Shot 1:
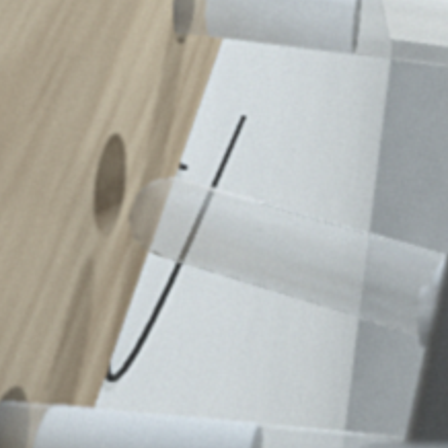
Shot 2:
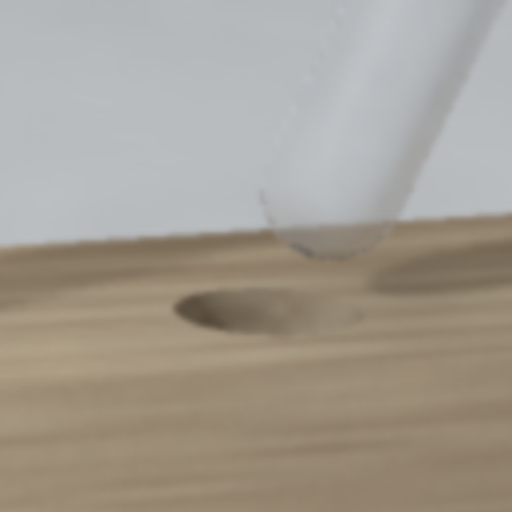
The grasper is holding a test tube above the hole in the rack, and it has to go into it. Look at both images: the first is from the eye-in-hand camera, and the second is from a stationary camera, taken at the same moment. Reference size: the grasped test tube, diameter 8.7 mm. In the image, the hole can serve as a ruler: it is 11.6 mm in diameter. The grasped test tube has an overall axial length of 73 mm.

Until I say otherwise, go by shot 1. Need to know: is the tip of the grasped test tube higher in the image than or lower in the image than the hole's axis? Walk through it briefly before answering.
Tip at [138, 208], hole at [110, 185]
Gap along the axis ≈ 3.5 mm
Pushed straight in, it lands at [105, 204]
Its miss has a component of 19.7 px down in the image
Scale that way ≈ 9.16 px/mm
Offset = 19.7 / 9.16 = 2.2 mm
So: lower
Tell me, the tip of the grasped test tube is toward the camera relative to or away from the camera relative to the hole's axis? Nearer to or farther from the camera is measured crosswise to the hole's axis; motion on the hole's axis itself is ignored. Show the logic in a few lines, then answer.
Shot 1: tip at [138, 208], hole at [110, 185]
Shot 2: tip at [301, 251], hole at [268, 311]
Let g be the gap along the axis, d the offset away from shot 1's camera, and s the offset downward in shot 1
s ≈ 2.1 mm
In shot 1 it looks 3.1 mm out along the axis: 0.96 g + 0.27 d = 3.1
In shot 2 it looks 1.8 mm across the axis (right is positive): -0.91 d + 0.43 s = 1.8
Solving: g = 3.5 mm, d = -1.0 mm
So: toward
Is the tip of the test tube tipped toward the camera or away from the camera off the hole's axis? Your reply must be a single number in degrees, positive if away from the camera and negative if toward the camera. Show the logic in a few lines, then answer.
If it were straight, the test tube would be seen about 75° from end-on
It's seen about 55° from end-on
Its back end leans 75 - 55 = 20° toward the camera, so its tip points away from the camera
So: 20
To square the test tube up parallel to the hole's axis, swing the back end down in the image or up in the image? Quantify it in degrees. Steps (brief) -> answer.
Tip at [138, 208]
30 mm back along its center line: [384, 281]
If it were straight, that would be at [415, 238]
The difference has a component of 43.5 px down in the image
At about 9.3 px/mm, that's 43.5 / 9.3 = 4.7 mm
Its back end leans asin(4.7 / 30) = 9° that way, so its tip points up in the image
So: up, 9 deg
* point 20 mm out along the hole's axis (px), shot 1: [296, 205]
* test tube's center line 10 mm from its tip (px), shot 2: [373, 104]
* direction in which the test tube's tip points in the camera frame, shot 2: [-0.38, 0.84, 0.40]
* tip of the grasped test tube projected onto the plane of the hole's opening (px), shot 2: [298, 306]
